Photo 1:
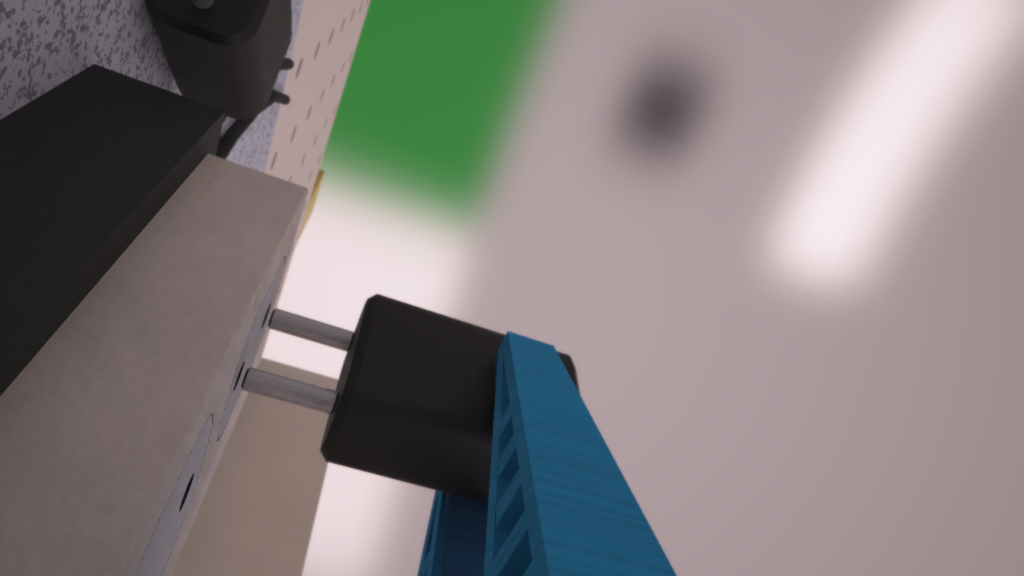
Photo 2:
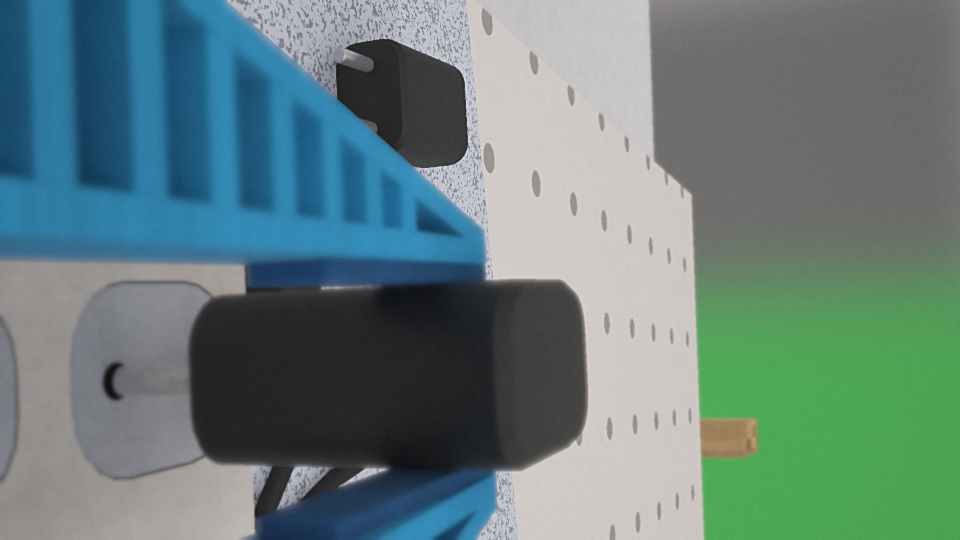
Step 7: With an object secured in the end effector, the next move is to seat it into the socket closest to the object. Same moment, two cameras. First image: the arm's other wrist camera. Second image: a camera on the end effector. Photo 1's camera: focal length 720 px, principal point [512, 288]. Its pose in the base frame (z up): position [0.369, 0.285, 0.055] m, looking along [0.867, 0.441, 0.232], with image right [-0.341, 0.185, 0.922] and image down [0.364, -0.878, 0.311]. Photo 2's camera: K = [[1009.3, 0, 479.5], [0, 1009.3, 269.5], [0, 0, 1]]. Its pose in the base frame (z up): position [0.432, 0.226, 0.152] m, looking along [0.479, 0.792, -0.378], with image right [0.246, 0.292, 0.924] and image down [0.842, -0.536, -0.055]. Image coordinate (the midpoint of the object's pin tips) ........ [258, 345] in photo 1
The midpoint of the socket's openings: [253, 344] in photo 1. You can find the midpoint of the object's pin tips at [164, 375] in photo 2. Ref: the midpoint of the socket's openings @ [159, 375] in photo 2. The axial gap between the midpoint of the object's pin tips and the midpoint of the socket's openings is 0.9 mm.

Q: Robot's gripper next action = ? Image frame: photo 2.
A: It's lined up and straight, so slide it straight in.
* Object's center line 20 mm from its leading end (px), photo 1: [359, 375]
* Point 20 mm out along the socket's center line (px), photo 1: [354, 374]
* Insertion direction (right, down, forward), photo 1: [-0.92, -0.31, -0.23]
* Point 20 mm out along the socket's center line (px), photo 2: [267, 373]
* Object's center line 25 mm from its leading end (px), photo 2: [301, 373]
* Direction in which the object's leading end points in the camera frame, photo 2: [-0.92, 0.05, 0.38]
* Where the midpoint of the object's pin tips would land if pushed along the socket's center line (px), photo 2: [159, 375]
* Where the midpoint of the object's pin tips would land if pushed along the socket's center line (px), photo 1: [253, 344]
